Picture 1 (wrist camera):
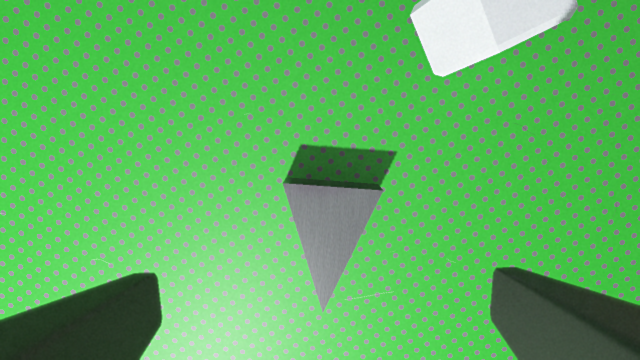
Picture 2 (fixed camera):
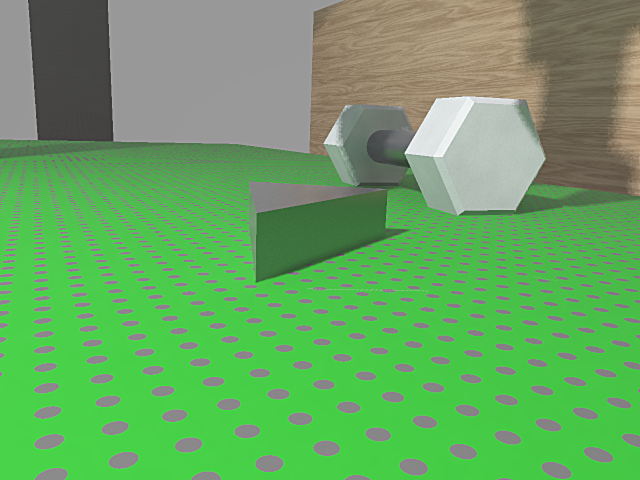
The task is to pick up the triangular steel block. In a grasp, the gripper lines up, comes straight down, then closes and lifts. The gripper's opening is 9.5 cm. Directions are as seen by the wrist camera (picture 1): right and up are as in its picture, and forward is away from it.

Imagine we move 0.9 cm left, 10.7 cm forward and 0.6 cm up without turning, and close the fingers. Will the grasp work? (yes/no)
yes

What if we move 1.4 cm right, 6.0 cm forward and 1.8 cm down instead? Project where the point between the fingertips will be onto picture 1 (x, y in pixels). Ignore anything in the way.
(352, 289)

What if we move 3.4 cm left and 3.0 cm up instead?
(205, 191)

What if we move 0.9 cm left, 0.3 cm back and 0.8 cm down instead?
(292, 326)

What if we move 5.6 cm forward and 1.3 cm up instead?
(323, 225)

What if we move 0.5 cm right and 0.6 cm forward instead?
(342, 288)

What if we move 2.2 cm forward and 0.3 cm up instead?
(324, 266)

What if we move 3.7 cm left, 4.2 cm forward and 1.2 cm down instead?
(234, 289)
